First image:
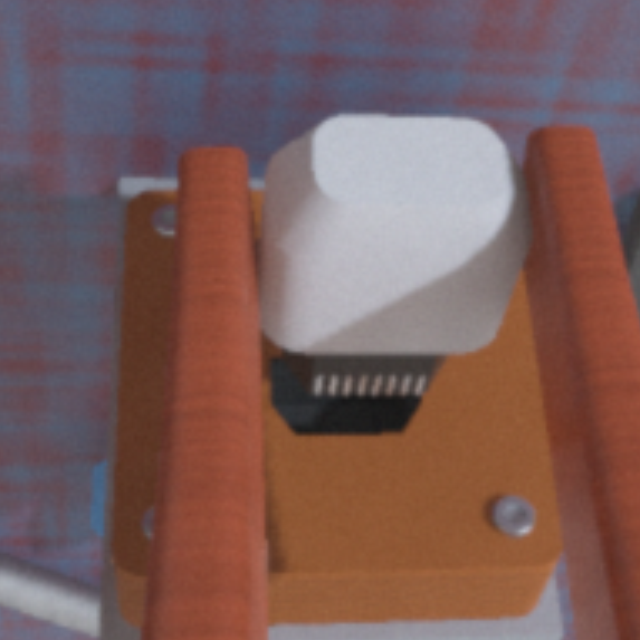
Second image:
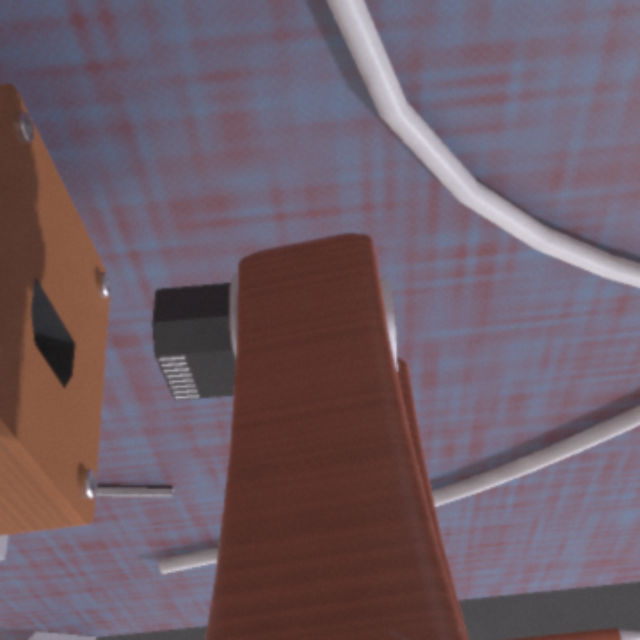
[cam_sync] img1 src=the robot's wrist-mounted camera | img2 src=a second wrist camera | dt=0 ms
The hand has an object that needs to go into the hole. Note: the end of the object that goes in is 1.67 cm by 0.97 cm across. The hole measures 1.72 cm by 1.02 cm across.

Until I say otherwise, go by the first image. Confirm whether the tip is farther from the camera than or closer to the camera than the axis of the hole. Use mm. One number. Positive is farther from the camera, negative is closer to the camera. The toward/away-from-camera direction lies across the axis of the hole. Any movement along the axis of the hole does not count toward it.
-5

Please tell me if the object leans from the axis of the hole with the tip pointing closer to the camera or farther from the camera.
farther

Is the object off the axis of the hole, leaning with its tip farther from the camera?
yes

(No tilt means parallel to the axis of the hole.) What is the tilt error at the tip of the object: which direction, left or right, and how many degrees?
Left, 2°

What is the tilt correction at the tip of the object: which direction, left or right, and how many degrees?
Right, 2°

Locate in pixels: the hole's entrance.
(346, 394)

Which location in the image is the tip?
(364, 352)

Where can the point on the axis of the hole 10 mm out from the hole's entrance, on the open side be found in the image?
(353, 348)

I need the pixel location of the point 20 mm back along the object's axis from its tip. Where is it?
(389, 244)

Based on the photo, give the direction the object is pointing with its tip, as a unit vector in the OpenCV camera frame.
[-0.12, 0.56, 0.82]

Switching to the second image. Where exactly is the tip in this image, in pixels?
(166, 351)

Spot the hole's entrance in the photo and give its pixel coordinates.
(53, 338)

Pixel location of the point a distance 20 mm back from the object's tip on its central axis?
(304, 339)

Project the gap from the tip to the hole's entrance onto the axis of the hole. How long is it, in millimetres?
17 mm

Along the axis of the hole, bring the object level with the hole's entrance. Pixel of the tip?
(50, 366)

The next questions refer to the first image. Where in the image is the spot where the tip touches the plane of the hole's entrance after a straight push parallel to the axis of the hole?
(350, 433)
